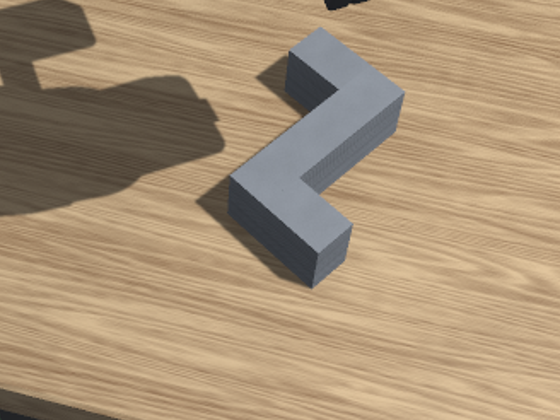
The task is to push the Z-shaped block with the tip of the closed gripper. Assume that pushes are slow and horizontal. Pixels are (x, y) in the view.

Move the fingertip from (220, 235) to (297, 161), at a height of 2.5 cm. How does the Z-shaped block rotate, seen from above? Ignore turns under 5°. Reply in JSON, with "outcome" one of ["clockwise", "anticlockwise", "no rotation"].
{"outcome": "no rotation"}
